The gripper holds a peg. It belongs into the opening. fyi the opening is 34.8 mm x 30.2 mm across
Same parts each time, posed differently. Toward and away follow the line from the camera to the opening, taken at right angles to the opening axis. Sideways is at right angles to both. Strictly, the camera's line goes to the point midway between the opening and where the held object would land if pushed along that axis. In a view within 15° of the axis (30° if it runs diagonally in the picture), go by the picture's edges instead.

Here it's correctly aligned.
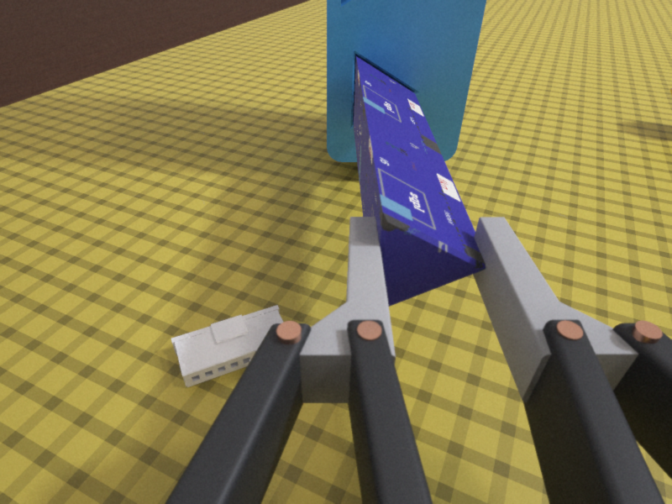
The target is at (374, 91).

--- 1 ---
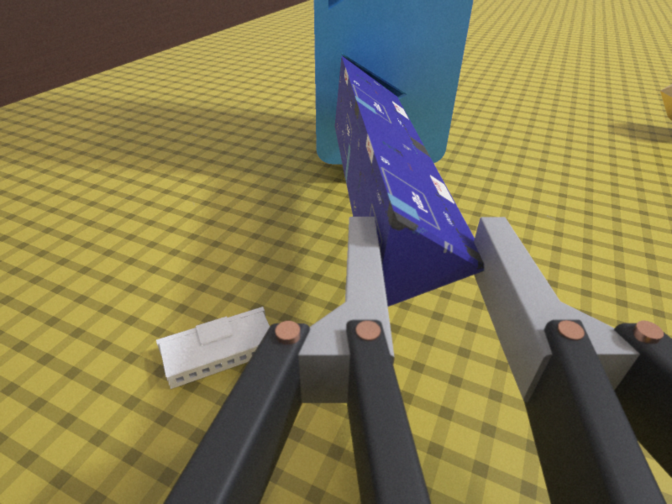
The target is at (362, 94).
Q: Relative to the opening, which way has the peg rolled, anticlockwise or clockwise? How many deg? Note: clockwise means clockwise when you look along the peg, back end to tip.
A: 5° clockwise

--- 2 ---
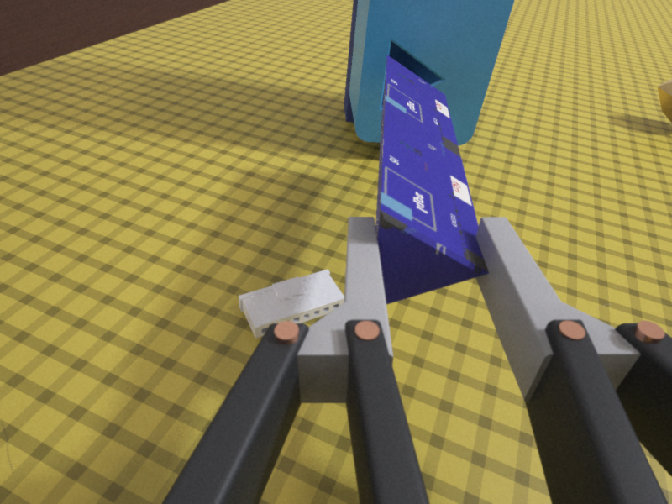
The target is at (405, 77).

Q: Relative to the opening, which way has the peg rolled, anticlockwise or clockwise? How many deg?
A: 4° anticlockwise

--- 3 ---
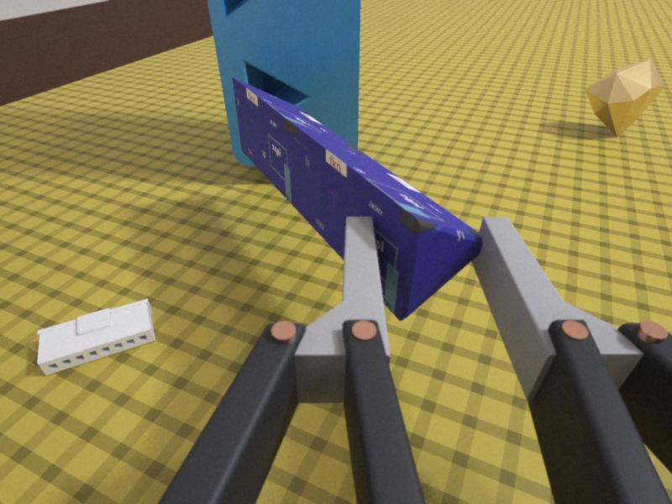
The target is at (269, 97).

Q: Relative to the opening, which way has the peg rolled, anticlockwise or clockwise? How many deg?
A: 1° clockwise

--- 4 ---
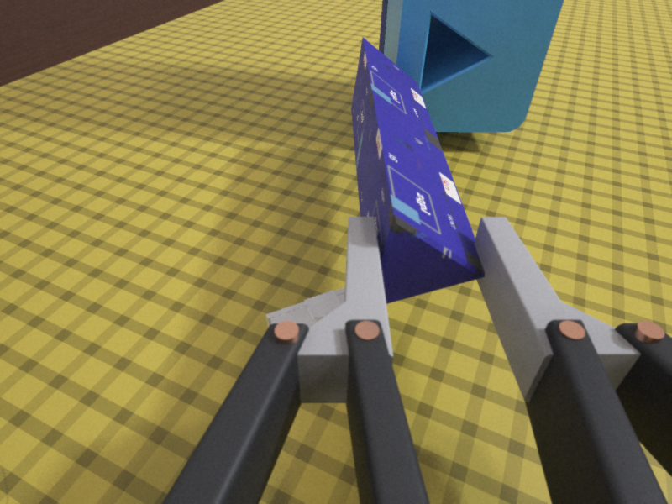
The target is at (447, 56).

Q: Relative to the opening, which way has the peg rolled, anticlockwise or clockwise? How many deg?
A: 7° clockwise

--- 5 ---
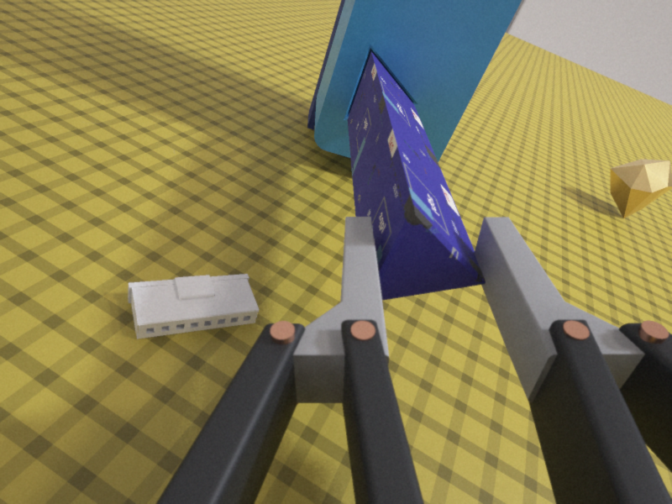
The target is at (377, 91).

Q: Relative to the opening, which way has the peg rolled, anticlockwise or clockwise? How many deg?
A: 0°

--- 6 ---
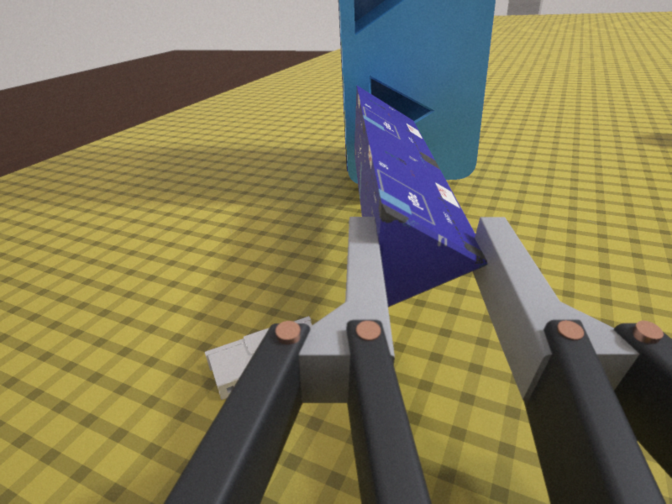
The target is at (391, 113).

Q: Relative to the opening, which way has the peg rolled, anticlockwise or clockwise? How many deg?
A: 4° clockwise

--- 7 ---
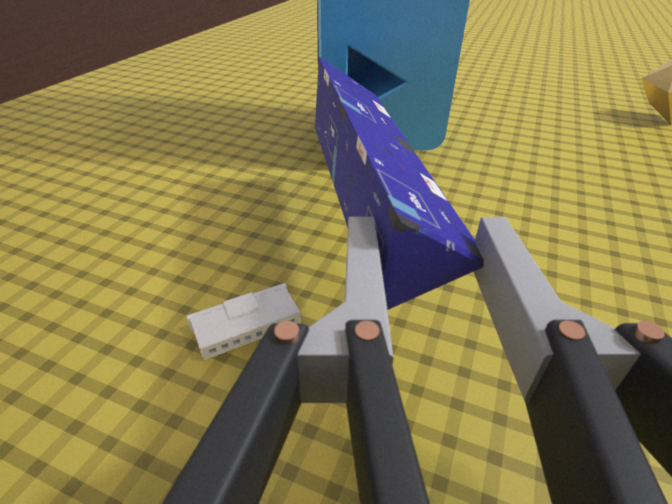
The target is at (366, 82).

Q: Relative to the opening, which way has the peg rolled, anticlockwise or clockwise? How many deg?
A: 4° clockwise
